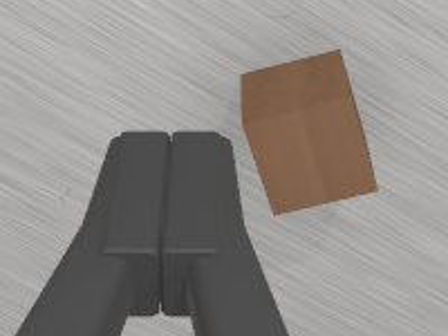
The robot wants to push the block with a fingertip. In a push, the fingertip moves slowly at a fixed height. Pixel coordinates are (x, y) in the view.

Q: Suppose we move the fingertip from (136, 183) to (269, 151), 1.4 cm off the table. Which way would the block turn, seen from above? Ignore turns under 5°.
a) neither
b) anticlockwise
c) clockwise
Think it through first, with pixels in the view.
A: In the view, it goes mostly right.
The center of mass is at (307, 131). Projected to the push's height, it's at (309, 142).
The push's line passes through the center of mass.
Pushing right, through the center of mass, slides it with almost no turn.
Answer: a
